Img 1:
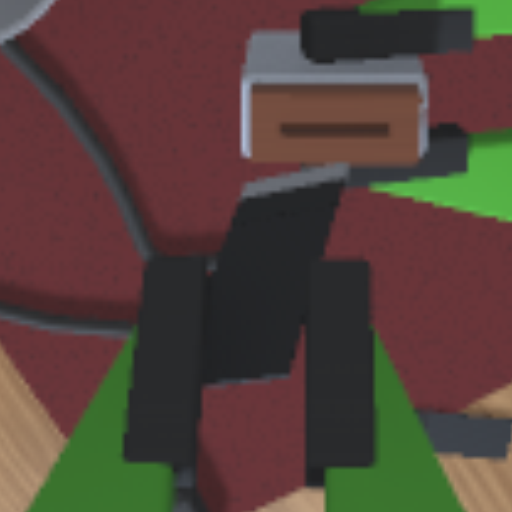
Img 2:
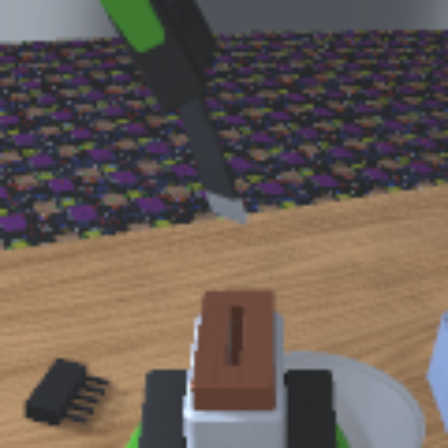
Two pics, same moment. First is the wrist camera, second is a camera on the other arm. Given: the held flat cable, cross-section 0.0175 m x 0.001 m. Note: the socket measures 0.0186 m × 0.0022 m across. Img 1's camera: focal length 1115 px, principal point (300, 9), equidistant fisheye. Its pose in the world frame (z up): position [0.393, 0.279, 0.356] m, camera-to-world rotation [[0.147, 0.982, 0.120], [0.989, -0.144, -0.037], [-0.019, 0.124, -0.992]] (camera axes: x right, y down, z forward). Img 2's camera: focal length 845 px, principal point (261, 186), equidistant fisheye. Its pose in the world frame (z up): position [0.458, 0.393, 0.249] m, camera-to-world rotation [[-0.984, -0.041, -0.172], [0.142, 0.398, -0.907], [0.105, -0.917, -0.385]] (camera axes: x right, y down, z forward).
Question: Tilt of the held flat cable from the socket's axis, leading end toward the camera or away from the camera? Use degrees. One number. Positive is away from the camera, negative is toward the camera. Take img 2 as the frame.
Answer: -13
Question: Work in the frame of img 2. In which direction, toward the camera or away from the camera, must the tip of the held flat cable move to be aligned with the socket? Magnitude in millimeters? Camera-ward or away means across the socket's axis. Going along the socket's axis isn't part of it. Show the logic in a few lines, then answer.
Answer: Img 2: leading end at (229, 217), socket at (235, 333)
Img 1: leading end at (296, 174), socket at (334, 129)
Let g be the gap along the axis, d the offset away from img 2's camera, and s the offset to the right in img 2
s ≈ -0.3 mm
In img 2 it looks 19.0 mm out along the axis: 0.84 g + 0.55 d = 19.0
In img 1 it looks -6.3 mm across the axis (right is positive): -1.0 d = -6.3
Solving: g = 18.5 mm, d = 6.3 mm
So: 6.3 mm toward
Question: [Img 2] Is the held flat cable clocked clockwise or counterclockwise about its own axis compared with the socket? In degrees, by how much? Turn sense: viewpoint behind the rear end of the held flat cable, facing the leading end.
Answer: 22 deg counterclockwise
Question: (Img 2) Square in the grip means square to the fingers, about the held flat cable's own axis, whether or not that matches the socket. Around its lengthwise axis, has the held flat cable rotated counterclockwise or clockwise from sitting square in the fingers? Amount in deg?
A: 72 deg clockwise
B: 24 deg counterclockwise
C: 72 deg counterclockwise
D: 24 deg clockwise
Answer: B
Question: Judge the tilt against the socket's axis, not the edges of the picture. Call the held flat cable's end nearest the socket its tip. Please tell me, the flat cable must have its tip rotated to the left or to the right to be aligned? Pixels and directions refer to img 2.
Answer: To the left.
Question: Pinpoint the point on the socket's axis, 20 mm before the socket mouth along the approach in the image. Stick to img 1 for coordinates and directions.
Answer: (337, 174)
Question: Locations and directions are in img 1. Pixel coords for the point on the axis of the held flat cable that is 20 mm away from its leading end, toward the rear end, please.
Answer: (266, 263)
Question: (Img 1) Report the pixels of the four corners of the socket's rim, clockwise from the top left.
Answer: (279, 122), (389, 123), (389, 135), (279, 134)
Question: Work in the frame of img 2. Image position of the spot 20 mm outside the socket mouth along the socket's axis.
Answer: (231, 226)
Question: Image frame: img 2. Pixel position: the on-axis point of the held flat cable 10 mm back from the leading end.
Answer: (210, 159)
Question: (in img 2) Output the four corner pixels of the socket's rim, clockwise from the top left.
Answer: (231, 304), (244, 304), (240, 365), (226, 365)
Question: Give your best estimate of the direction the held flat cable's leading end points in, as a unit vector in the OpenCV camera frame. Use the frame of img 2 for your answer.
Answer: [0.31, 0.93, 0.18]
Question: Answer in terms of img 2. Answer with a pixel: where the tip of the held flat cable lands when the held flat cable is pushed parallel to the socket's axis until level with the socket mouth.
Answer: (233, 313)
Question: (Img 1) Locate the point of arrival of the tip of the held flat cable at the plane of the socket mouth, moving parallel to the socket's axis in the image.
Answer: (298, 132)
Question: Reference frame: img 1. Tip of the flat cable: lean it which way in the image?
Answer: Left
